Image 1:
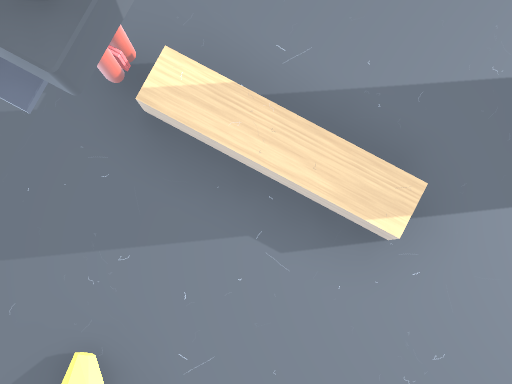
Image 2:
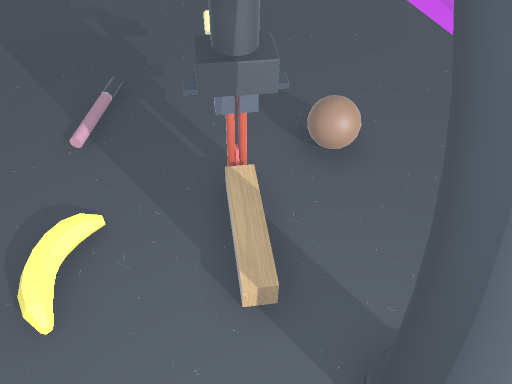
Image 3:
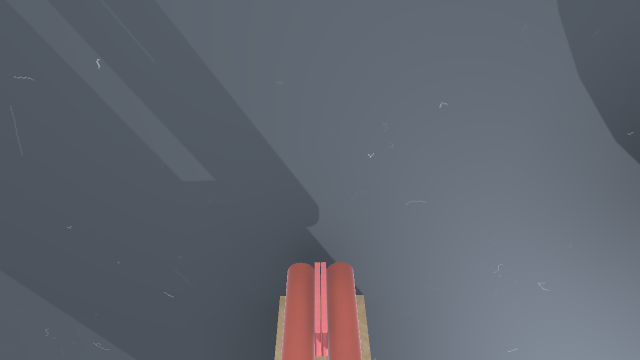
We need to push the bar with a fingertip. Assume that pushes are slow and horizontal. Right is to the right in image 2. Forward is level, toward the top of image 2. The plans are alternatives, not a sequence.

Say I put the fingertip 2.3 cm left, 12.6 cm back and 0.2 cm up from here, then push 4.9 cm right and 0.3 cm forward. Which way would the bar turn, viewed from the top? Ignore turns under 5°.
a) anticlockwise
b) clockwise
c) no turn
a

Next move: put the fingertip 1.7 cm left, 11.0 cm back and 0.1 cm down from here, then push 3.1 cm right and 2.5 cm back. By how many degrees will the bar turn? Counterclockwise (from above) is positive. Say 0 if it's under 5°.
14

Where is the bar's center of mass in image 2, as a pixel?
[248, 228]

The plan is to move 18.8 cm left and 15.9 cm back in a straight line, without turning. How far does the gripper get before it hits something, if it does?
About 19.1 cm

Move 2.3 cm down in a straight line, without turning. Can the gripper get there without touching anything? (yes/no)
no

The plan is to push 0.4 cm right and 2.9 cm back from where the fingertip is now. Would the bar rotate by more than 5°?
No

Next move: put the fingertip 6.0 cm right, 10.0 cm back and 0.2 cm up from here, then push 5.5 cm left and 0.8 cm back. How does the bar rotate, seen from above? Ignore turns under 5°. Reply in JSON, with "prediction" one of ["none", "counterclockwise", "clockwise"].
{"prediction": "clockwise"}

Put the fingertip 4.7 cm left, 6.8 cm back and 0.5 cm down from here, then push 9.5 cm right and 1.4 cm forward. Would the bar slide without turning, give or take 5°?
No

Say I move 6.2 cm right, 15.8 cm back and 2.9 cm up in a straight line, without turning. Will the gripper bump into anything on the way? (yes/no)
yes

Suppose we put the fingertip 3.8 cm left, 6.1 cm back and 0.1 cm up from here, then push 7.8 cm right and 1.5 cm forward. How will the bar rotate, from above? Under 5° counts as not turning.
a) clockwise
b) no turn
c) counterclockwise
a
